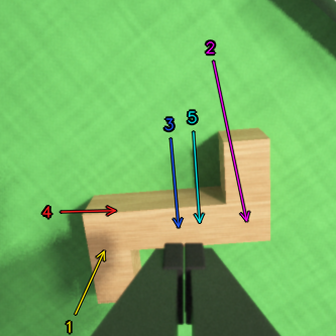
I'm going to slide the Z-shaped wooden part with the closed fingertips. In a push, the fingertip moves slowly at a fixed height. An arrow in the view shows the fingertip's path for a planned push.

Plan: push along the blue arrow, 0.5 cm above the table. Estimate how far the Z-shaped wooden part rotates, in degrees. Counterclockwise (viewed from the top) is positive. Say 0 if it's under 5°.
0
